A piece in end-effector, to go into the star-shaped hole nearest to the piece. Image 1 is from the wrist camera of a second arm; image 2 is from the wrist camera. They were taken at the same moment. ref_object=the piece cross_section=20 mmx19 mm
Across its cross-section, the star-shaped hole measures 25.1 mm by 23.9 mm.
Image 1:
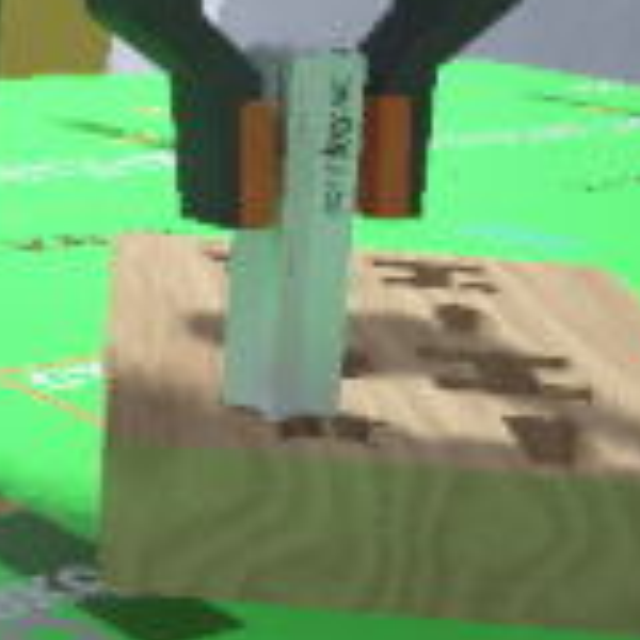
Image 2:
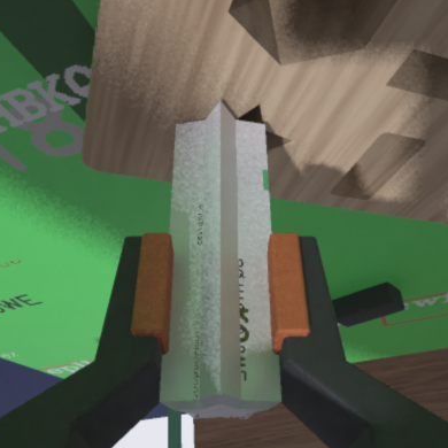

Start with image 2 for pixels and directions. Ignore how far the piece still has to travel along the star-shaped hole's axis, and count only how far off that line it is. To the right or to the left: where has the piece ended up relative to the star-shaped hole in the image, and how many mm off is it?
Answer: To the left, 4.1 mm
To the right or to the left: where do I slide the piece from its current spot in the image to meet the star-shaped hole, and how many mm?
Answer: To the right, 4.1 mm
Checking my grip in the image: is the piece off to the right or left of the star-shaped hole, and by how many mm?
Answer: Left, 4.1 mm
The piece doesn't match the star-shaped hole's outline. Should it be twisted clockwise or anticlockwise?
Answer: clockwise
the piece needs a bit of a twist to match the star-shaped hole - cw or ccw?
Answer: cw
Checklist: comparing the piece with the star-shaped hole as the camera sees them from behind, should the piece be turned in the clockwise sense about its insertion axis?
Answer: Yes
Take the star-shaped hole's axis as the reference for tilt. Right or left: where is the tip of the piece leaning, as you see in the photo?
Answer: right
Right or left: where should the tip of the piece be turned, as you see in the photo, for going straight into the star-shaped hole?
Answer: left
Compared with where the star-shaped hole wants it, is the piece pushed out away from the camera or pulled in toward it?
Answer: Pulled in
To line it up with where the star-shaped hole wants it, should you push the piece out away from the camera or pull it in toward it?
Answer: Push out
